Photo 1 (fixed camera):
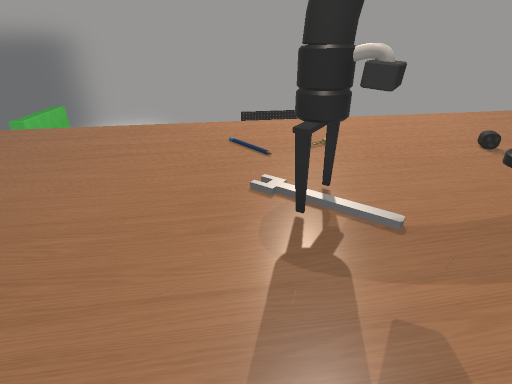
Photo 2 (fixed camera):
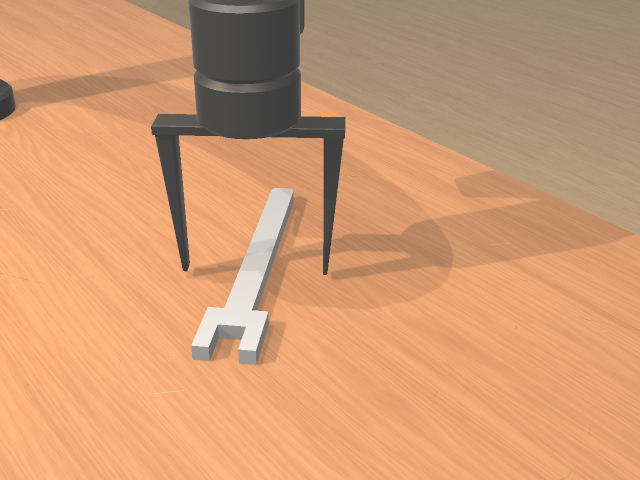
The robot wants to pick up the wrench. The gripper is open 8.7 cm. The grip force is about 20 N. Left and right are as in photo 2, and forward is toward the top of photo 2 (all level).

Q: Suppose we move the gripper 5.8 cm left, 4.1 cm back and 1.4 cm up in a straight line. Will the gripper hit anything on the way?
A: No.
